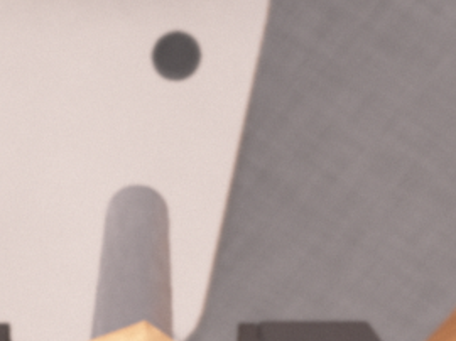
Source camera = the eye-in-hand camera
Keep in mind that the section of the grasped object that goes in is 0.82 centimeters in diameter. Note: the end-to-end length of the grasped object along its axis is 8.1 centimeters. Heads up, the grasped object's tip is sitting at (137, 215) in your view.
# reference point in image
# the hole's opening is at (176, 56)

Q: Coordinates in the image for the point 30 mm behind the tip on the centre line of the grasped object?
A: (133, 315)

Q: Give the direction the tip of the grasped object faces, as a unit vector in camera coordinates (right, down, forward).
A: [0.03, -0.50, 0.87]

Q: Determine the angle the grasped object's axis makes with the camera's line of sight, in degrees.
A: 20 deg

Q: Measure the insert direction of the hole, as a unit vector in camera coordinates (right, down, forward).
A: [0.00, -0.57, 0.82]

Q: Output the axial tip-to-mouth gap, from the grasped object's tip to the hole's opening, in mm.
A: 71 mm

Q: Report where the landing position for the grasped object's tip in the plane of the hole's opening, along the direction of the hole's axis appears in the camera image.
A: (131, 54)

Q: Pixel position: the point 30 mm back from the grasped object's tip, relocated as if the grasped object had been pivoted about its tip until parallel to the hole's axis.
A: (141, 335)

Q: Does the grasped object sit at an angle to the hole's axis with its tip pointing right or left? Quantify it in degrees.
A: right, 1 deg

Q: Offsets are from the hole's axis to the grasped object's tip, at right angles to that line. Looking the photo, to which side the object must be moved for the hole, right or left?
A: Right

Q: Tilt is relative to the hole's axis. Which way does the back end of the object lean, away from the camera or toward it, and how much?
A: Toward the camera, 5 degrees.

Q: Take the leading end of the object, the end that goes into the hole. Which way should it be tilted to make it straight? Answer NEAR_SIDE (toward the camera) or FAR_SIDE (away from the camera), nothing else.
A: NEAR_SIDE

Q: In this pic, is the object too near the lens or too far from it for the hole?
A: Too near

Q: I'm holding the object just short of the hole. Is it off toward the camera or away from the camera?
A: It's off toward the camera.

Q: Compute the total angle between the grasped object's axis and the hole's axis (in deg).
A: 5 deg
